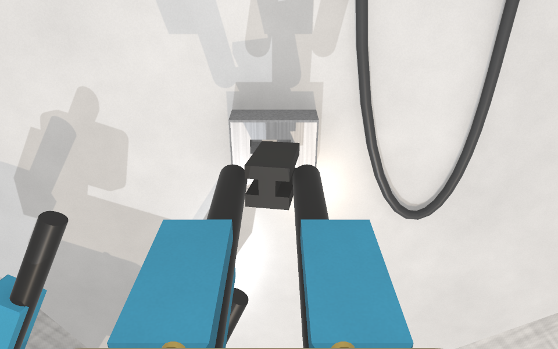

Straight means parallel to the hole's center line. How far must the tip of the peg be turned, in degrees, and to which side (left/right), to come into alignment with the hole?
10 degrees, left
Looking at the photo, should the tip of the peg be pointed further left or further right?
It should be pointed further left.
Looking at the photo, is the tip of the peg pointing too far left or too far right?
It's pointing too far right.
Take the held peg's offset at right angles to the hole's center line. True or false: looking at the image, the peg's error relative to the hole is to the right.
True
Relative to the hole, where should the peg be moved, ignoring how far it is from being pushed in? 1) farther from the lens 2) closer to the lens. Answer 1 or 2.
1
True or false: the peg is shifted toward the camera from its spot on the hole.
True
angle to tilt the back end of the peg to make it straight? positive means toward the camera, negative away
-6°
